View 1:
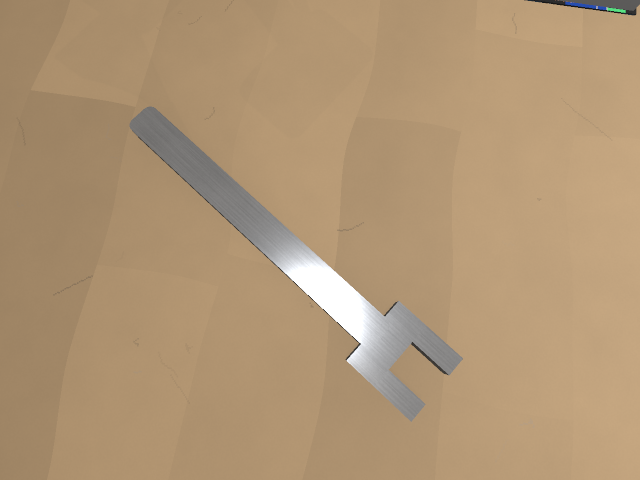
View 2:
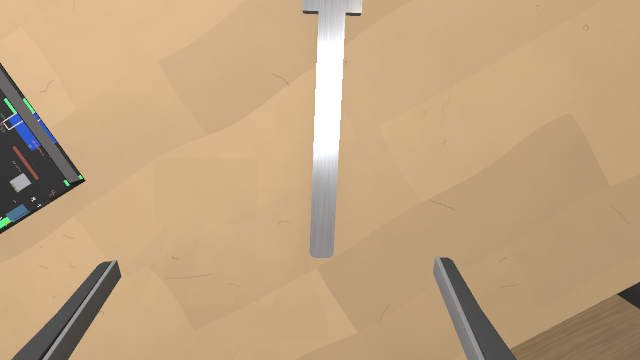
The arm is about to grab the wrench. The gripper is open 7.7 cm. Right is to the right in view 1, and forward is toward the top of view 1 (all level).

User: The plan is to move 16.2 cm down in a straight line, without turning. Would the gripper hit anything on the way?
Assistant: No.
